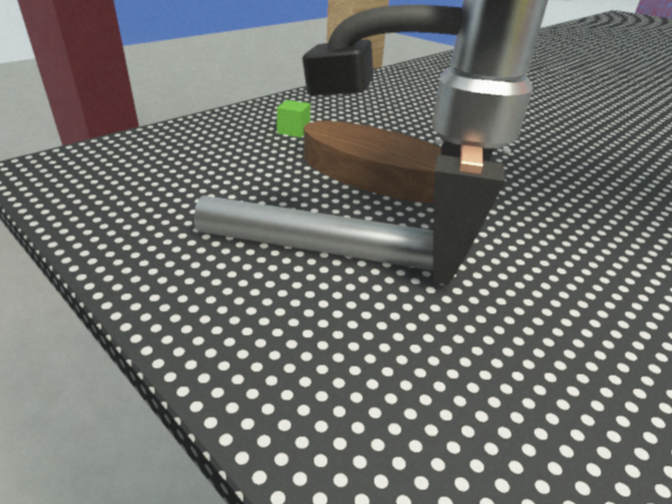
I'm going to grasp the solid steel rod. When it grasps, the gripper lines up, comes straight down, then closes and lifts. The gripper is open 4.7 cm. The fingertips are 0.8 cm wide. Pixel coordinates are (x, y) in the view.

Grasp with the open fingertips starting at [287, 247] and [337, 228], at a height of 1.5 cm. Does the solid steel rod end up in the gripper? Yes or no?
No
